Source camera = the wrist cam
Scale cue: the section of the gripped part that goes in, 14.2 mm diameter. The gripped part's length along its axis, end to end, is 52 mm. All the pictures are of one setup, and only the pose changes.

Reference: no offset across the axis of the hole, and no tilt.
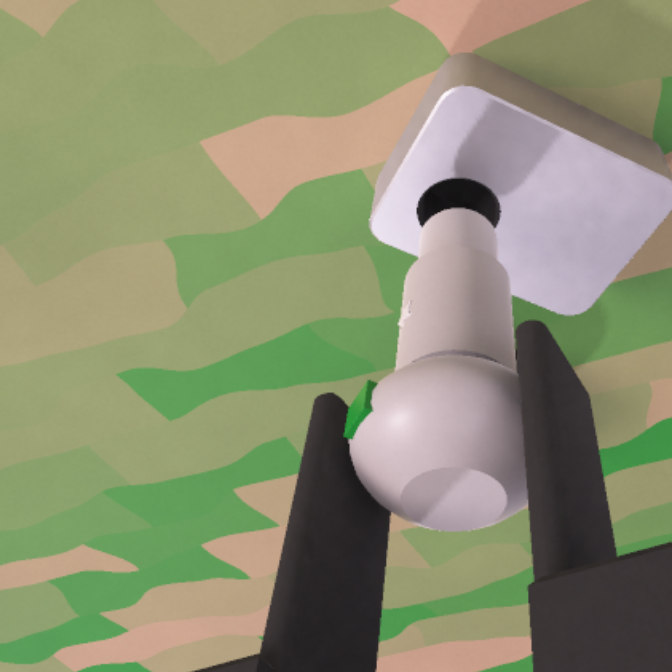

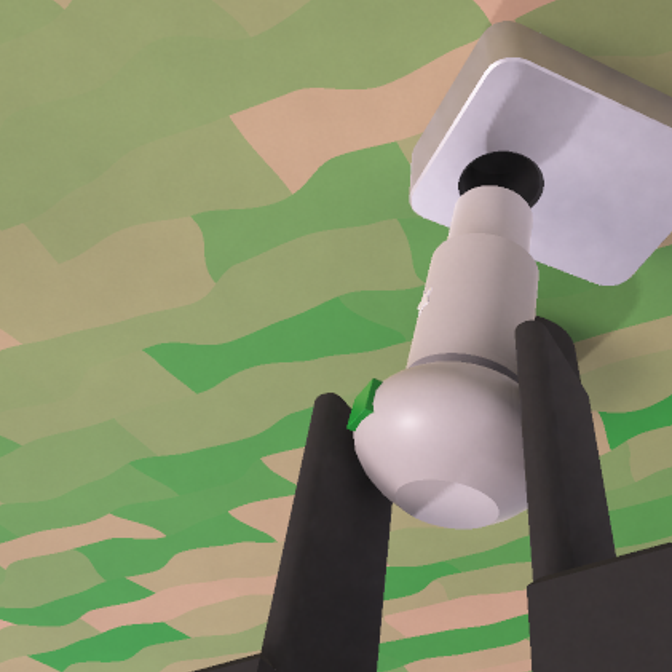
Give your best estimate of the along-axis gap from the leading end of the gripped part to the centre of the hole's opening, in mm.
8

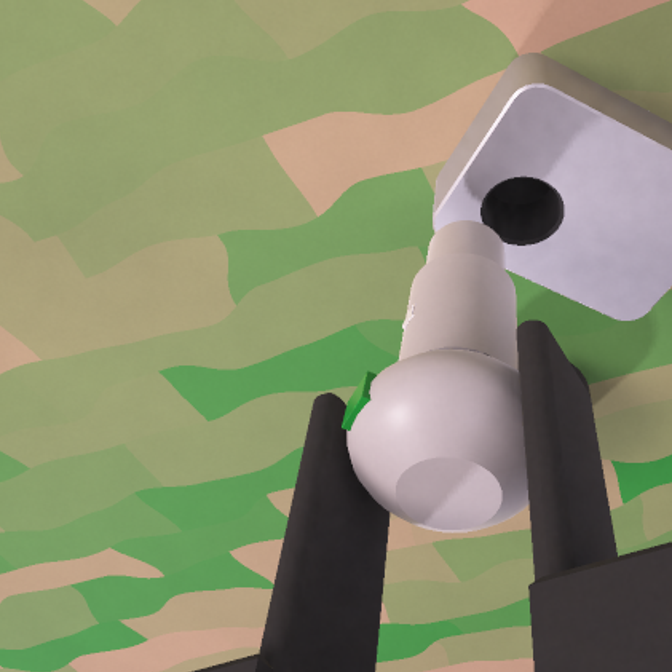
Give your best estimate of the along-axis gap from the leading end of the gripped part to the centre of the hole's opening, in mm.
8
